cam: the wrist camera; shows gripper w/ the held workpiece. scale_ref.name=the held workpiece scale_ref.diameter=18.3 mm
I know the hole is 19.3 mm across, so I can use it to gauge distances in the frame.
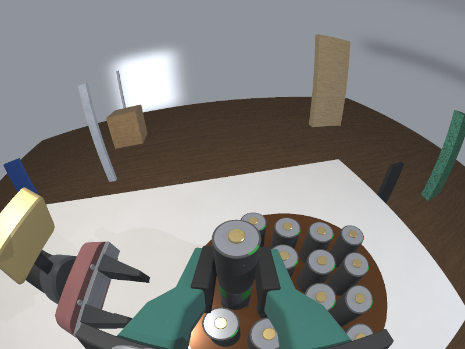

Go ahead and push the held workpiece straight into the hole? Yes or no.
Yes. It's lined up and straight, so slide it straight in.
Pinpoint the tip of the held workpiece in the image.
(235, 296)
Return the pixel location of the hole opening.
(235, 300)
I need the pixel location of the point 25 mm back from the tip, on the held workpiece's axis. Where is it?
(235, 281)
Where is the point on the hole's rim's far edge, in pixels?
(234, 287)
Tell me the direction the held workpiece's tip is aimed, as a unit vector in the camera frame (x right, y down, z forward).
[0.00, 0.82, 0.57]
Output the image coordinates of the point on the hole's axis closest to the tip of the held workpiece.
(235, 296)
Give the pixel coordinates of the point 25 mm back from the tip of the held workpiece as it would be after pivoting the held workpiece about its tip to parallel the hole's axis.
(234, 281)
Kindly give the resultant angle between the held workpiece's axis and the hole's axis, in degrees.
2
